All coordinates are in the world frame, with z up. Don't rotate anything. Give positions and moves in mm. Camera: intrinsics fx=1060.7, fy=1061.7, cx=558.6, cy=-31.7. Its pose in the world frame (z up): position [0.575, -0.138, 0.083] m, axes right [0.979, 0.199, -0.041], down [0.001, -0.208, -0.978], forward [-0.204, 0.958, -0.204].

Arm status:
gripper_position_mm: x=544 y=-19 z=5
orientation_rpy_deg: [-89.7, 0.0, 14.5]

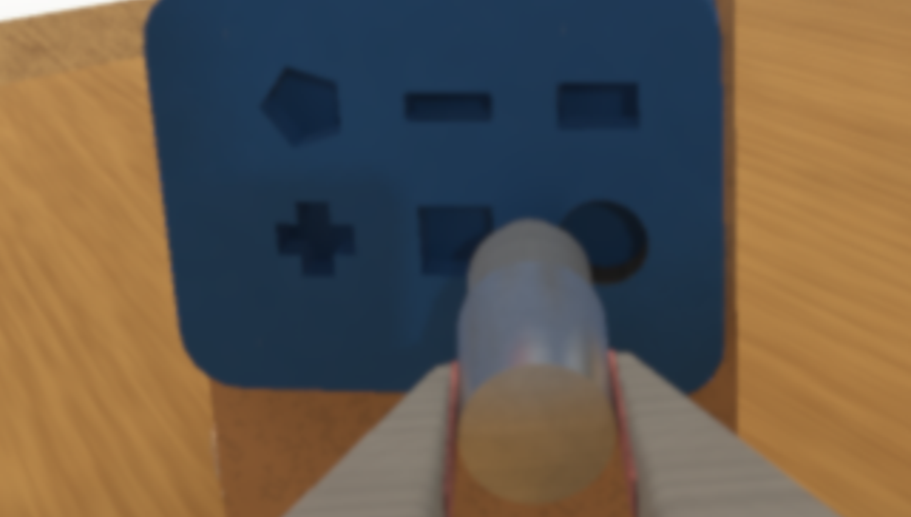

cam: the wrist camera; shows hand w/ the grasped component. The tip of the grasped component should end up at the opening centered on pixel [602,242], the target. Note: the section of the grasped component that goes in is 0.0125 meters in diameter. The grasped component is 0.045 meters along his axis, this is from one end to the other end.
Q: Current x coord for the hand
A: 544 mm
